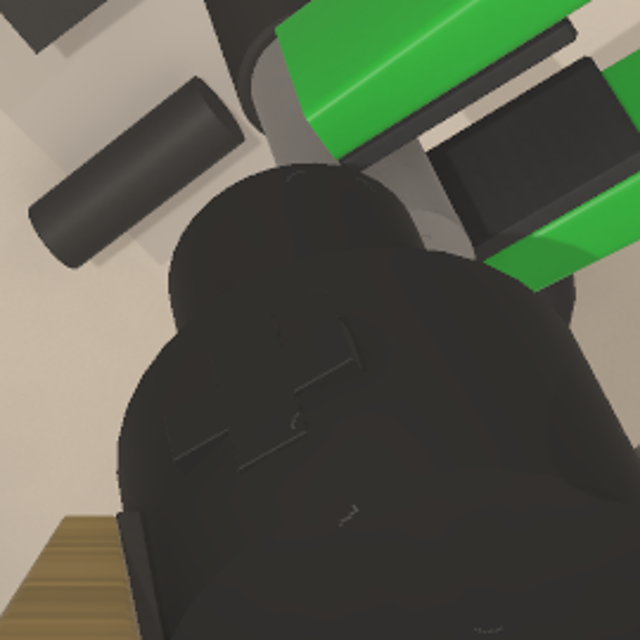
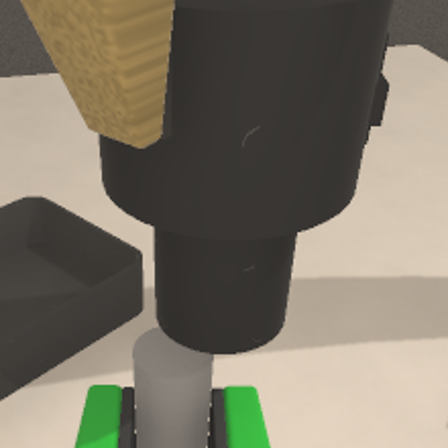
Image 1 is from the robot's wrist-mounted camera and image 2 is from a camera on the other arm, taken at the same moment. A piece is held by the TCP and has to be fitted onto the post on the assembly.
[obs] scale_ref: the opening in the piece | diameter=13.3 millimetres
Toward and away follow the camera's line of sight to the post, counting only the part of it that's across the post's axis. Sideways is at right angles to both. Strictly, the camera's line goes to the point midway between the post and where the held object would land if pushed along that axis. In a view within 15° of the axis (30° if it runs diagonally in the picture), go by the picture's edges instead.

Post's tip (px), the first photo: (398, 275)
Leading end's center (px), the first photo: (293, 271)
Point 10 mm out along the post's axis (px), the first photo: (426, 339)
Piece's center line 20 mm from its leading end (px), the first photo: (340, 412)
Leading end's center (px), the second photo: (220, 313)
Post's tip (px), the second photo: (173, 350)
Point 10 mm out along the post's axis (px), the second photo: (173, 300)
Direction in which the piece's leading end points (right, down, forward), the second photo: [0.01, 0.74, 0.68]
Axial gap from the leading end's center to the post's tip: 0.26 cm
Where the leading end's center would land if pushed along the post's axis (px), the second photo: (219, 325)
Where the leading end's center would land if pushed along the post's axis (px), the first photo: (287, 256)
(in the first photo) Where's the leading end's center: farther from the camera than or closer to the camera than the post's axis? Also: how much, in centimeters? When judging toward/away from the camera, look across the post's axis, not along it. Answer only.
0.60 cm closer
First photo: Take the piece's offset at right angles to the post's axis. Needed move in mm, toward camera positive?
-6.0 mm
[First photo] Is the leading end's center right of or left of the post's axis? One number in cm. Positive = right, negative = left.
-0.80
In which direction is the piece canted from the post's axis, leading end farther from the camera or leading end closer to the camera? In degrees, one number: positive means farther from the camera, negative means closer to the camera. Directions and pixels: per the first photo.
-1
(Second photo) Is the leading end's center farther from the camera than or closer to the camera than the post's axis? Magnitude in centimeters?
0.69 cm farther
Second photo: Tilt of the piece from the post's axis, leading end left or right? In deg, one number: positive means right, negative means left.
1
